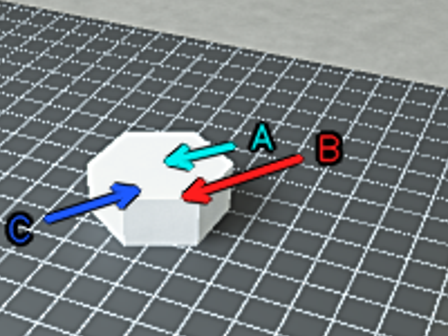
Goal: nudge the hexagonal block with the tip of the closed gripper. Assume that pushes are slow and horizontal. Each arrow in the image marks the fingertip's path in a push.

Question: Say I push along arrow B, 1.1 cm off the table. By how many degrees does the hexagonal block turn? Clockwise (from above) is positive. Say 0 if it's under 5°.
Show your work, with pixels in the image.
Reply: The push goes from [299, 158] to [186, 196].
In the image, it goes mostly left.
The center of mass is at [160, 186].
The push's line passes below the center of mass.
Pushing left, below the center of mass, turns it clockwise.
Answer: 33
